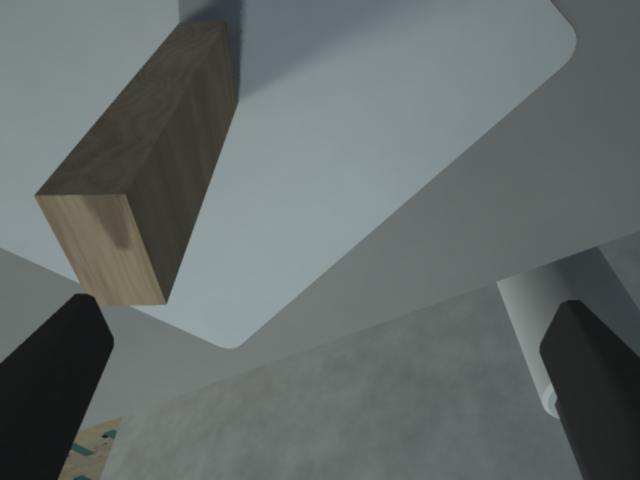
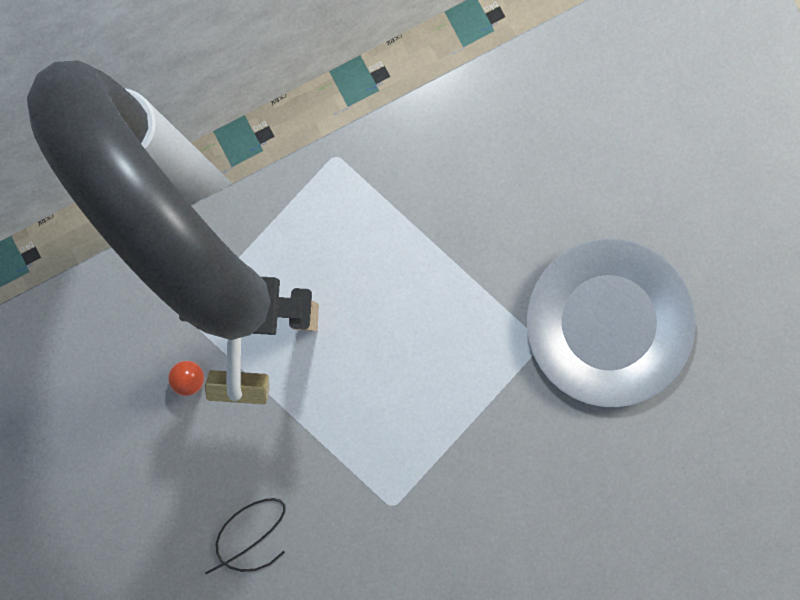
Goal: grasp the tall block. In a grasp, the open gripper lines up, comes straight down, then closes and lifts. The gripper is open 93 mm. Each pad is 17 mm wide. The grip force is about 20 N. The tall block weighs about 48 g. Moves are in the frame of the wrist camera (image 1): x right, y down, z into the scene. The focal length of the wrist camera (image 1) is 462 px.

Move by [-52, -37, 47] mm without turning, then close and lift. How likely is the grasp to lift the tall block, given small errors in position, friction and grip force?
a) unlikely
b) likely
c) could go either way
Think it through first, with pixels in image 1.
Open fingertips: [8, 175] and [305, 178]
Their height above the table: 78 mm
Way in: clear.
The fingers overlap it by 43 mm from their tips.
Width at the pads: 19 mm
Once gripped, the pads press on it head-on.
Weight: about 48 g
Center of mass: [174, 131], 7 mm horizontally from the middle of where it's gripped
The pads can hold that.
Answer: b

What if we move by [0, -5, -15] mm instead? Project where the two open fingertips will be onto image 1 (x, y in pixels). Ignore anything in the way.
[65, 306] and [592, 314]

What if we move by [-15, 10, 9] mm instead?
[56, 354] and [463, 360]

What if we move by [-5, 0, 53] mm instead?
[165, 290] and [453, 294]

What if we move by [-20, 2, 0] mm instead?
[9, 329] and [453, 335]

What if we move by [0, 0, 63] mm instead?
[189, 288] and [458, 292]

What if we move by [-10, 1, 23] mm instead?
[109, 305] and [467, 310]
